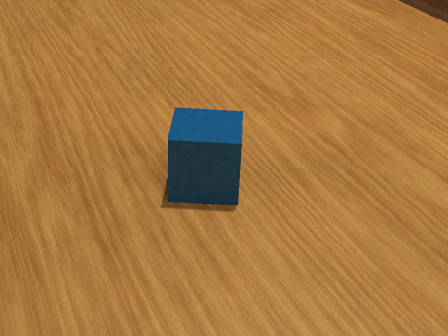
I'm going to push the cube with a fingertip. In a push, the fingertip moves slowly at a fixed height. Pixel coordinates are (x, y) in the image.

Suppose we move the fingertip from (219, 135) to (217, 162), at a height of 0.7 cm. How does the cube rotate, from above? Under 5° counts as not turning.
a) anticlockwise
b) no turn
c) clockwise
c
